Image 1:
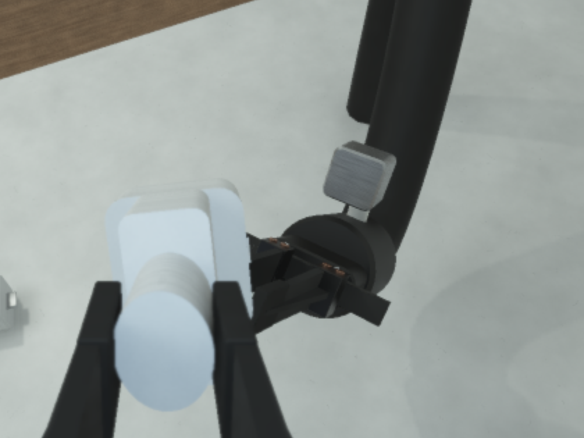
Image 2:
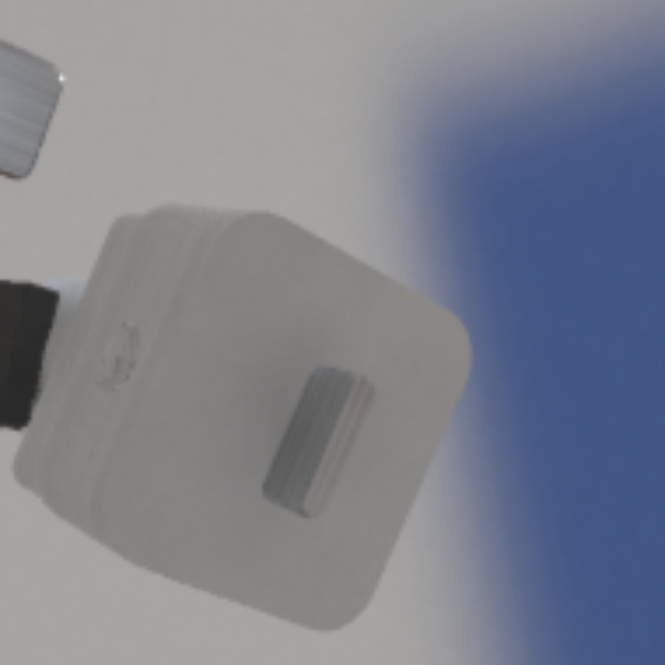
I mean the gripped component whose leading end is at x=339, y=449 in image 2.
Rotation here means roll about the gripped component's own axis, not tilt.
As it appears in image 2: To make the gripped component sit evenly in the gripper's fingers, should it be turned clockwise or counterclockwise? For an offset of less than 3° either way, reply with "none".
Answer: Counterclockwise

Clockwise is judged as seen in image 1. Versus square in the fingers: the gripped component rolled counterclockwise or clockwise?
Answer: Counterclockwise

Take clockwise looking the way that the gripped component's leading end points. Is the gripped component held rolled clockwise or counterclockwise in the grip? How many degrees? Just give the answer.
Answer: 7° counterclockwise
